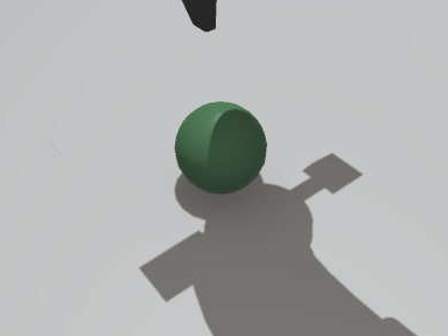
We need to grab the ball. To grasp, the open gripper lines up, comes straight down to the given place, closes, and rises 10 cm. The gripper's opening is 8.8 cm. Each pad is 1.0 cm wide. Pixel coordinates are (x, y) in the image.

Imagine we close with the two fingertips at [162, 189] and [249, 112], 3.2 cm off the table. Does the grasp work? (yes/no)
yes
